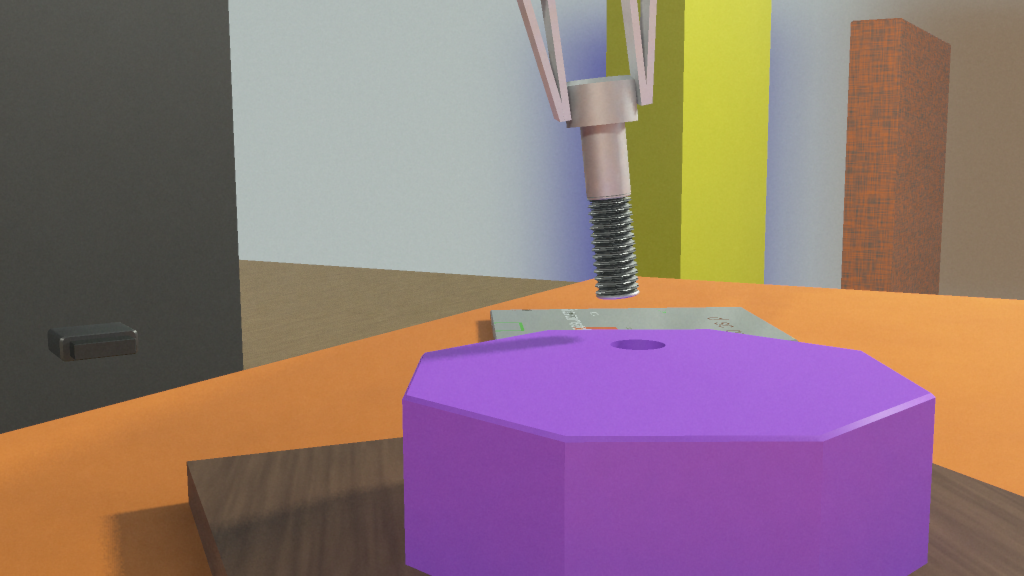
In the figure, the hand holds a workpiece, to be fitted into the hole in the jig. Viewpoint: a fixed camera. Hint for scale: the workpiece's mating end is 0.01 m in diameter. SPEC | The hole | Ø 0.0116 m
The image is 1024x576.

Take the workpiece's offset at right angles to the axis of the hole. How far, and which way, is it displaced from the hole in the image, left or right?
4.4 mm left
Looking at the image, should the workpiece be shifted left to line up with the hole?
No
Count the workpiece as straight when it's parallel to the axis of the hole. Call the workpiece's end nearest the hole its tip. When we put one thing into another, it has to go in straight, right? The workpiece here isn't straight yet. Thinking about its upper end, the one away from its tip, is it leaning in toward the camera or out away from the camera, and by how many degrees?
In toward the camera, 2 degrees.
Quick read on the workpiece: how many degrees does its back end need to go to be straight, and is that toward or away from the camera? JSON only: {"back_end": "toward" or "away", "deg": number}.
{"back_end": "away", "deg": 2}
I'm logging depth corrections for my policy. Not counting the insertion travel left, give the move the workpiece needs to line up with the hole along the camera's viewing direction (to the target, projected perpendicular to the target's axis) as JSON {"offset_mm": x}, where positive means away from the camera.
{"offset_mm": -13.4}
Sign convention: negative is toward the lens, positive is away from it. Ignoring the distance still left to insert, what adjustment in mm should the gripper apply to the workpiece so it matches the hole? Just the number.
-13.4
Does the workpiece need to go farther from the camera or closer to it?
Closer to the camera, by 13.4 mm.
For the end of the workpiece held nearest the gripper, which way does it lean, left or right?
left
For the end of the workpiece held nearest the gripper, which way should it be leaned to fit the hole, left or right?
right
